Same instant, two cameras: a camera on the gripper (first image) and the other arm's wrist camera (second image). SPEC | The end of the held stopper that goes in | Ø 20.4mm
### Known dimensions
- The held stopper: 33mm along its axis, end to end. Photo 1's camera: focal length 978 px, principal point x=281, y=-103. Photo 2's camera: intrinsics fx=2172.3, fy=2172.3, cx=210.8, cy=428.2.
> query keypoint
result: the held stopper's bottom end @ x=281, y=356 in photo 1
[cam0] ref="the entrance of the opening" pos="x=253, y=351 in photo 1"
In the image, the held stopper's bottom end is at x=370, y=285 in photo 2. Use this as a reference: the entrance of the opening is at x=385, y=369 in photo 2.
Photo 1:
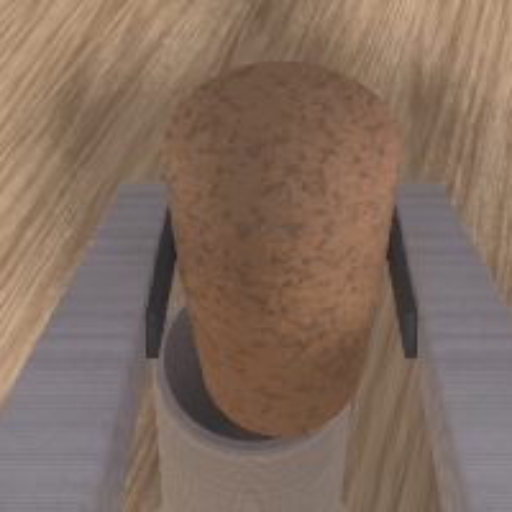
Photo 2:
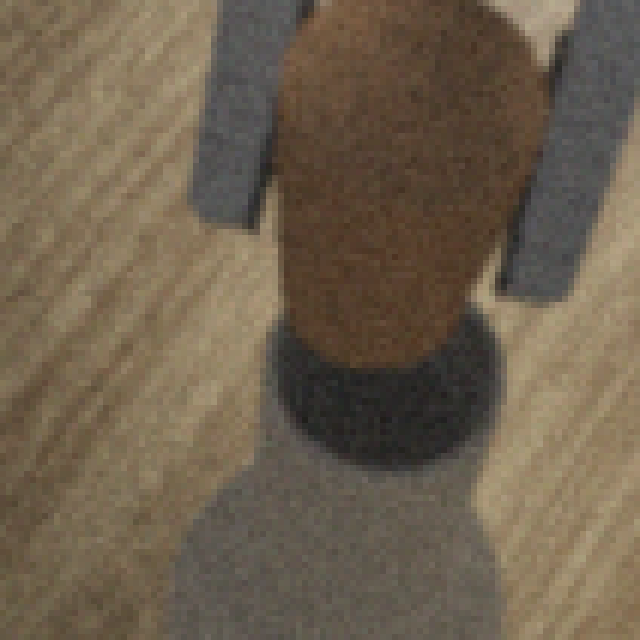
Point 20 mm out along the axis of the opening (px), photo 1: x=255, y=238
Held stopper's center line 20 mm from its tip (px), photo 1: x=281, y=235
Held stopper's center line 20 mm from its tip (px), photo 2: x=395, y=176
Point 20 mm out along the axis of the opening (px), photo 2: x=405, y=269
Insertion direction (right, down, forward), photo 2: [-0.02, 0.41, 0.91]
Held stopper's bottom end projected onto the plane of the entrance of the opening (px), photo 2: x=365, y=318
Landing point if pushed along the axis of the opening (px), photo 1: x=280, y=391

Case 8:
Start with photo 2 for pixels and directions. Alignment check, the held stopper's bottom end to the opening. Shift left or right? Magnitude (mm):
3 mm right

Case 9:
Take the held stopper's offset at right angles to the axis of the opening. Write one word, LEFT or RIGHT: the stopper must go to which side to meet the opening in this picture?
RIGHT

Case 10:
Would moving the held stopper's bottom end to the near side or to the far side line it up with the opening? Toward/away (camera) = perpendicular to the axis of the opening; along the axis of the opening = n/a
Near side

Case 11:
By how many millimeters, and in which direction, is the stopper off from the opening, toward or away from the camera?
5 mm away from the camera

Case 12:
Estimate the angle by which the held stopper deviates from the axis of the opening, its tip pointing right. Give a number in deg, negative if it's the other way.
-1

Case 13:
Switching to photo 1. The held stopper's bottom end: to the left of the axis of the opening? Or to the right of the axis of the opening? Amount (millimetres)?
3 mm right

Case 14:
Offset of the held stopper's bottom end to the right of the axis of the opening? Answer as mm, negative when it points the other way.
3
